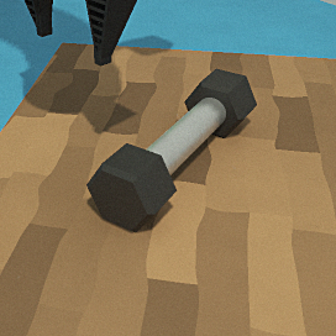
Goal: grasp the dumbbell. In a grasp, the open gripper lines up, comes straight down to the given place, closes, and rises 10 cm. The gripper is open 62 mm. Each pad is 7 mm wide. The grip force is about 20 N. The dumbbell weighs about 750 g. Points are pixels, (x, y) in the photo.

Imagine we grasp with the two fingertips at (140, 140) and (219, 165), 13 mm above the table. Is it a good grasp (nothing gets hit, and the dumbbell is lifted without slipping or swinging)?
Yes
